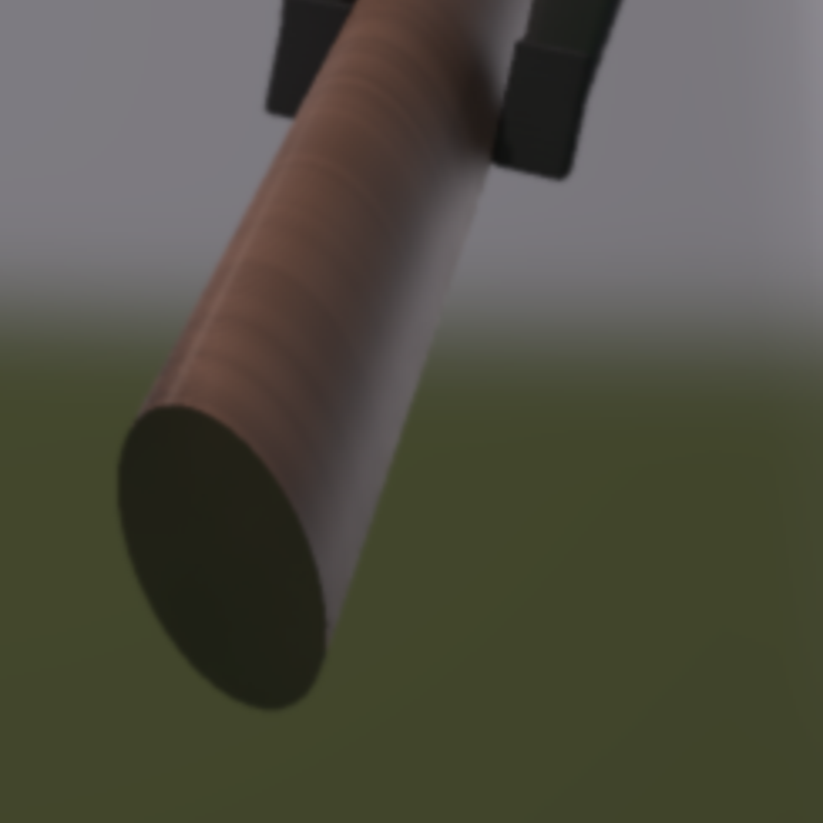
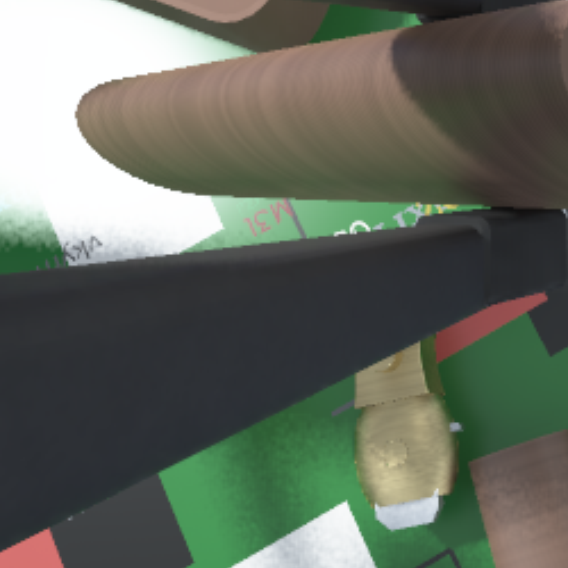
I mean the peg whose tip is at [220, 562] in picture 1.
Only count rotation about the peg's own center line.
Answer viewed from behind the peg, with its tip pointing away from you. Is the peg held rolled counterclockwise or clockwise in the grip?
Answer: Clockwise

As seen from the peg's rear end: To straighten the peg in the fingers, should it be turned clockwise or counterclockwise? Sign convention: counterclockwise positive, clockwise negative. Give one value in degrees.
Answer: +18

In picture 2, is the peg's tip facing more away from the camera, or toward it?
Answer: Away

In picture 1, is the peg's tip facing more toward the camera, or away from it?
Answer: Toward

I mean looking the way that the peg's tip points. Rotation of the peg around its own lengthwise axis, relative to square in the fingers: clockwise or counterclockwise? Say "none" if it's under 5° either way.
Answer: Clockwise

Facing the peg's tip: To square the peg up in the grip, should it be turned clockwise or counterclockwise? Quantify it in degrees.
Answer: Clockwise, 18°
